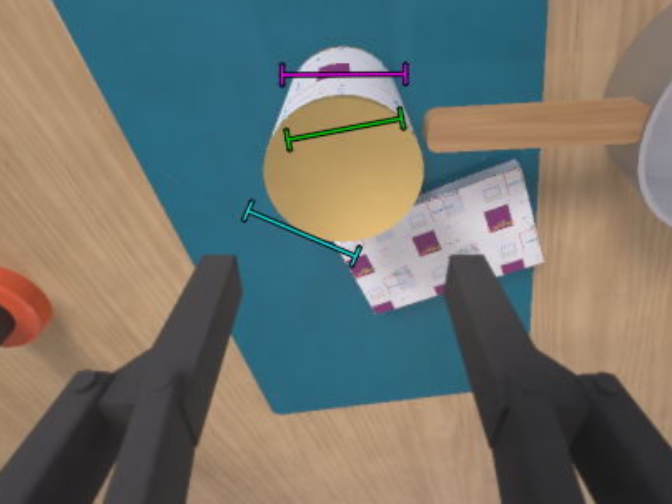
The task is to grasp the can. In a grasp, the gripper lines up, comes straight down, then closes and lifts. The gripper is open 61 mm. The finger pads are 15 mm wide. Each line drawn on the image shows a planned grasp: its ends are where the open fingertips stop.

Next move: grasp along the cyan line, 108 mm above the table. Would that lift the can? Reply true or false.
false
